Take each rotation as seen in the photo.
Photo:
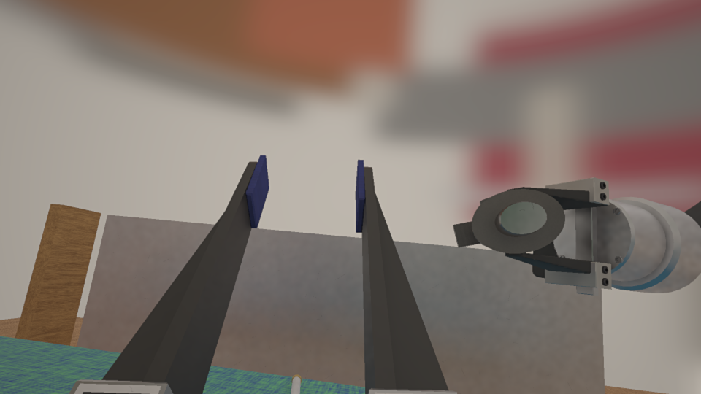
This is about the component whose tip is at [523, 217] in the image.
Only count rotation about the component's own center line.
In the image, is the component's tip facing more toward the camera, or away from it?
toward
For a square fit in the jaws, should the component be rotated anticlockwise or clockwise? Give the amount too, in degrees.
16° clockwise
